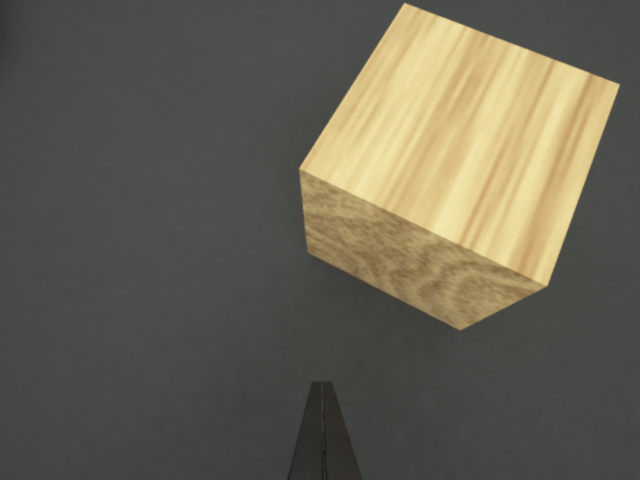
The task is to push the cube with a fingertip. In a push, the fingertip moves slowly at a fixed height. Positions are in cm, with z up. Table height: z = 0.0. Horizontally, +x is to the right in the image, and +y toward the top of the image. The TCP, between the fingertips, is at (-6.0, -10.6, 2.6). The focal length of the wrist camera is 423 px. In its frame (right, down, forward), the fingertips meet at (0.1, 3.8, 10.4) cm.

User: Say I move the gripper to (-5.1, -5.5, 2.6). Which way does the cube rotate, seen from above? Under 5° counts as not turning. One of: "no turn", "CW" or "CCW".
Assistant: CW

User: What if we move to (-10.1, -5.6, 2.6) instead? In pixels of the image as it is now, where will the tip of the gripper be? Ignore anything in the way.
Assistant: (178, 210)

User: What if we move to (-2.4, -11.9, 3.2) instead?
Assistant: (486, 458)
